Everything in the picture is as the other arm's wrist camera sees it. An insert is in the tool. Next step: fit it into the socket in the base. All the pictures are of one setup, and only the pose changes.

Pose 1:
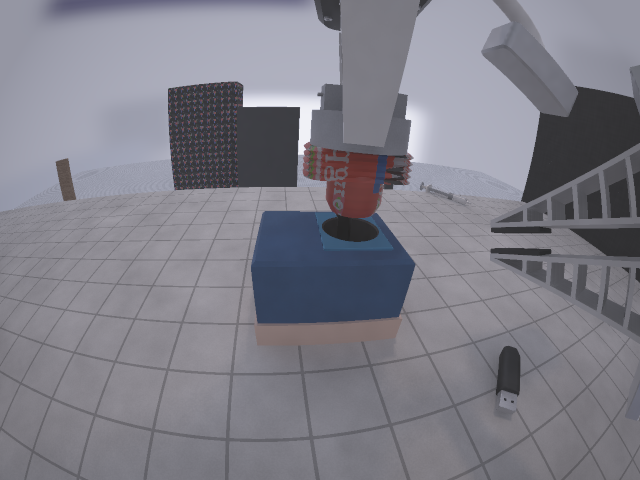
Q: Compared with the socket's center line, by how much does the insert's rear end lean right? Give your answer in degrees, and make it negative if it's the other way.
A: 0
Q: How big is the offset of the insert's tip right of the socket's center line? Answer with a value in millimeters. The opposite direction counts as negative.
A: -0.3
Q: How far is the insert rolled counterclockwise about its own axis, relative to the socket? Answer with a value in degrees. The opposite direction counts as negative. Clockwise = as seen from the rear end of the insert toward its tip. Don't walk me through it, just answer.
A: 0
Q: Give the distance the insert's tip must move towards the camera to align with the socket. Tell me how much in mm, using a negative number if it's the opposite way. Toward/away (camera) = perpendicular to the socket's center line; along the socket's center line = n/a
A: 0.0
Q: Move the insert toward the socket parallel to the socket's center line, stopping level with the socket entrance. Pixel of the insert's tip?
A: (349, 227)
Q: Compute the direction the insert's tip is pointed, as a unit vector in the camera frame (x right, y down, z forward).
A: [-0.06, 0.88, 0.47]

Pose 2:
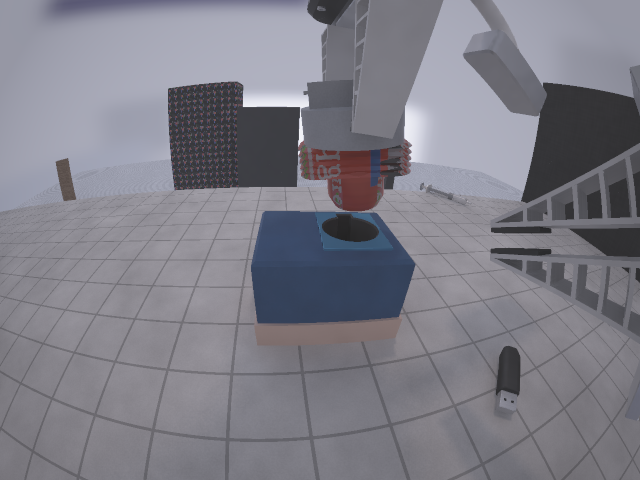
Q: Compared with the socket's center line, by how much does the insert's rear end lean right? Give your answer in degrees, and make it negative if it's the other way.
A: -7
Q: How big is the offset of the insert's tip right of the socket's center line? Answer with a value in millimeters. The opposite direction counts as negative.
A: +1.3
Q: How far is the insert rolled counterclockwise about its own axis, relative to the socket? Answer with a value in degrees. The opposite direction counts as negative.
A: -7
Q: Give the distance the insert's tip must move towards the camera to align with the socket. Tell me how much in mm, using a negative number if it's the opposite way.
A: +2.0
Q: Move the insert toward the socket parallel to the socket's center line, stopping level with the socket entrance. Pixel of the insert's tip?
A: (352, 226)
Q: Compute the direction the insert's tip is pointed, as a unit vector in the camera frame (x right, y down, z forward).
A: [0.08, 0.82, 0.56]
